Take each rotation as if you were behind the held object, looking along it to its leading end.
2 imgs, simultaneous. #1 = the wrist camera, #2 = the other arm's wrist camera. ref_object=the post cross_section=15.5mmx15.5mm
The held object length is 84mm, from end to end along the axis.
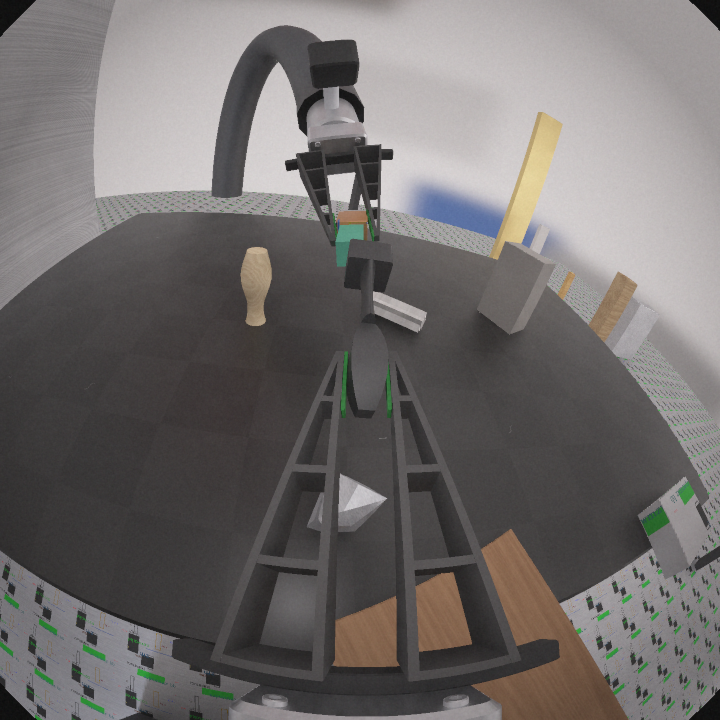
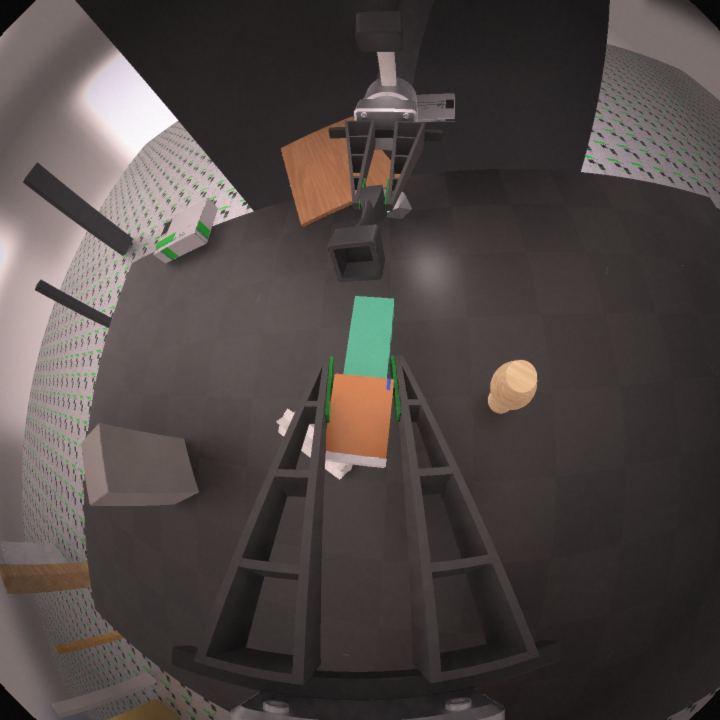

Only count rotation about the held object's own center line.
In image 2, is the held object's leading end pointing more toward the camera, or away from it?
toward

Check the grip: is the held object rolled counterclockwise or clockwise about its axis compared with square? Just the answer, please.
clockwise
